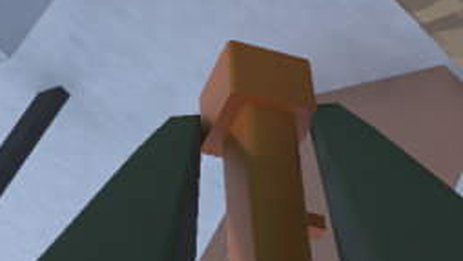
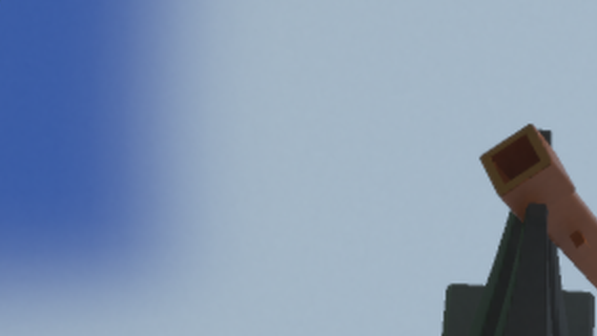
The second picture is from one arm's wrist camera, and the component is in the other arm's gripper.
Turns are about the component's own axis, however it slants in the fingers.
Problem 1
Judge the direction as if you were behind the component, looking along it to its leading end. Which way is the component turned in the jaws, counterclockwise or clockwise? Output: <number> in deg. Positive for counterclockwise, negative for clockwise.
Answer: -25.5
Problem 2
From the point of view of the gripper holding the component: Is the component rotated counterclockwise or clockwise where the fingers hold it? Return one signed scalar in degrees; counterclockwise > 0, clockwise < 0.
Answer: -25.5
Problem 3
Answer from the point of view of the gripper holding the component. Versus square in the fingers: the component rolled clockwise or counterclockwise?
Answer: Clockwise
